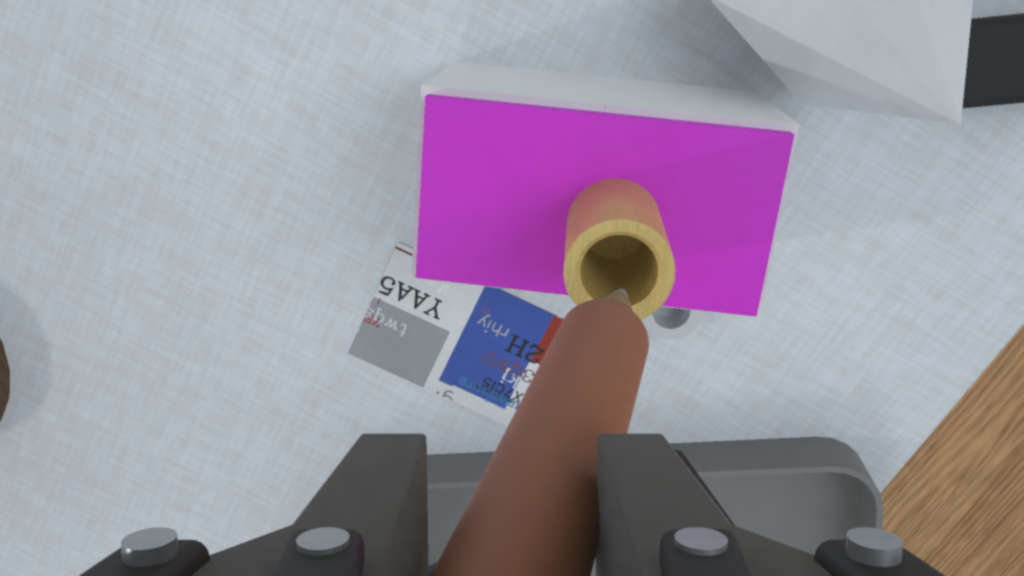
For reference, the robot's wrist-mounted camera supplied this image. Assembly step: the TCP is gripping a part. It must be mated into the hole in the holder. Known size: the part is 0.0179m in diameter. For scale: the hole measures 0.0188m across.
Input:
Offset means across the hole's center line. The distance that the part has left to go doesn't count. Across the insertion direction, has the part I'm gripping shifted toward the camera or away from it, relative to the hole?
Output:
It has shifted toward the camera.
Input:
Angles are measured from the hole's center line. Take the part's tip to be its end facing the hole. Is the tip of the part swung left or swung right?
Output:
It's swung right.
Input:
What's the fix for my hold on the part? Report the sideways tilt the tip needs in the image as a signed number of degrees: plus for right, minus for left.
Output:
-10°
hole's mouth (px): [619, 273]
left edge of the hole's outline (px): [580, 277]
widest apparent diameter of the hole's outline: 78 px
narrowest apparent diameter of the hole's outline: 73 px
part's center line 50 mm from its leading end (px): [582, 395]
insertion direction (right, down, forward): [0.08, -0.35, 0.94]
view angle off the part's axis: 22°
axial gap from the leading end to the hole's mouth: 15.5 mm
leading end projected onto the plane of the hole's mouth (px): [619, 269]
